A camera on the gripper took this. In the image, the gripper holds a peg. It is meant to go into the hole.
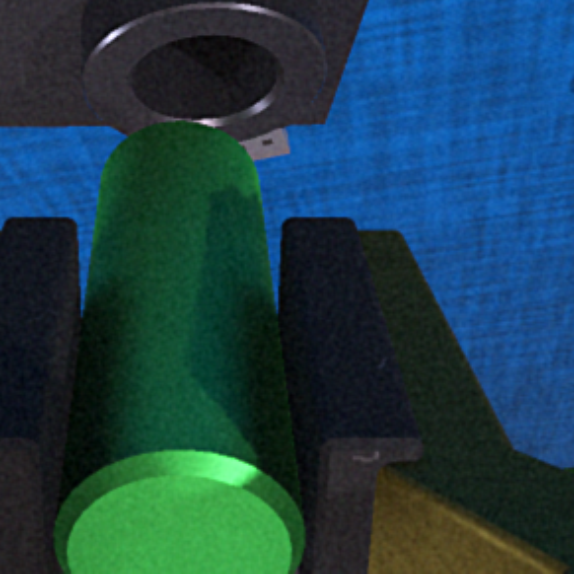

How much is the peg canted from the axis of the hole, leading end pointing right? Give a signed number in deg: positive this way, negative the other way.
+2
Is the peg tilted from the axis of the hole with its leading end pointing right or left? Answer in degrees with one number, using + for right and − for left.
+2
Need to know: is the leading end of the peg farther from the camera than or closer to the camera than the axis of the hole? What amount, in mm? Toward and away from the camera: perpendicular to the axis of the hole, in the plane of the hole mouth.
closer, 0.9 mm
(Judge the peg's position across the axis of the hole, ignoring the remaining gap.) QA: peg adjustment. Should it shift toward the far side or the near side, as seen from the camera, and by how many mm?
Far side, 0.9 mm
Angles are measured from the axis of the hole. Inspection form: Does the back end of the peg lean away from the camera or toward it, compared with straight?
The back end leans 26° toward the camera.
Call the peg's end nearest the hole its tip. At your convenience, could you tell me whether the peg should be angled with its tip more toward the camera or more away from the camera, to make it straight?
Toward
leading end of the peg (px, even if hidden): (179, 184)
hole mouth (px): (205, 84)
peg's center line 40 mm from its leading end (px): (179, 511)
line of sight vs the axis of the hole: 55°
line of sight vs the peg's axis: 34°
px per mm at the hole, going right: 8.6
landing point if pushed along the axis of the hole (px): (172, 82)
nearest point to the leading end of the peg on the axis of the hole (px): (214, 185)
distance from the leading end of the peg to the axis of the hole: 3.9 mm
